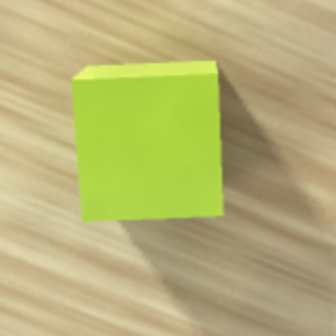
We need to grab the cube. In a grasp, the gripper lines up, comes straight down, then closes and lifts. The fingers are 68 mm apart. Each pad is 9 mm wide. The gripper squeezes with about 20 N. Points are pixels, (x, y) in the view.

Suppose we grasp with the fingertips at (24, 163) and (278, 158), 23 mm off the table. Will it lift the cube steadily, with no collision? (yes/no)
yes
